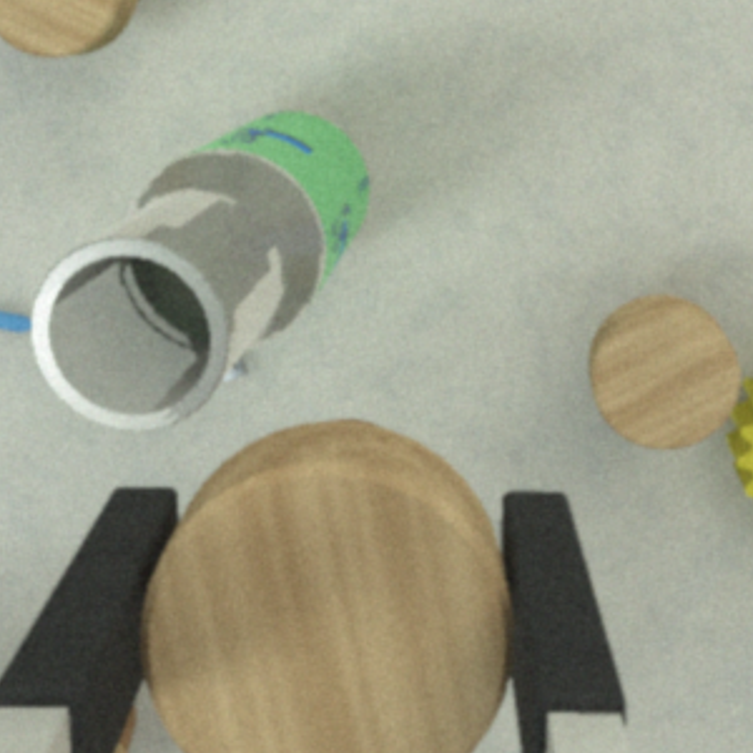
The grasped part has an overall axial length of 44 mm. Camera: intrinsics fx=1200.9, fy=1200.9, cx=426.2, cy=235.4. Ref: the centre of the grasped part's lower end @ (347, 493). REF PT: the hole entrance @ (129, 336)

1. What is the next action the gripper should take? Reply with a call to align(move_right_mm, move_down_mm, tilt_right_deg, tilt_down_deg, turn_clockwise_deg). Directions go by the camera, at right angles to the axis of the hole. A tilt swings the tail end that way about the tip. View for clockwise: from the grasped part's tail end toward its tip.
align(-38.8, -11.3, -5, 4, 0)
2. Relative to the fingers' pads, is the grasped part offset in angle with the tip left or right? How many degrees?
Left, 1°
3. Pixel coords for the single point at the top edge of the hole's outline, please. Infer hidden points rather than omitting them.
(124, 255)
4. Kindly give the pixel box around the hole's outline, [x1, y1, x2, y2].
[48, 255, 210, 415]
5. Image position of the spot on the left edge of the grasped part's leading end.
(271, 493)
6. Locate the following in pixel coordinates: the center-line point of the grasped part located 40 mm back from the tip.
(330, 630)
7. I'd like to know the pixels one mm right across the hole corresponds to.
6.2
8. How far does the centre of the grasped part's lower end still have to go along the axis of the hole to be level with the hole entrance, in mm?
31.8 mm
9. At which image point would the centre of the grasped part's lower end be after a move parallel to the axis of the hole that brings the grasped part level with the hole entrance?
(374, 410)
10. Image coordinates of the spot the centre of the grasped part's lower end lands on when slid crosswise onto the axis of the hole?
(53, 404)
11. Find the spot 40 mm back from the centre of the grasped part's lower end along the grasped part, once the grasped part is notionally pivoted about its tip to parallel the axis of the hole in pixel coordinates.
(292, 659)
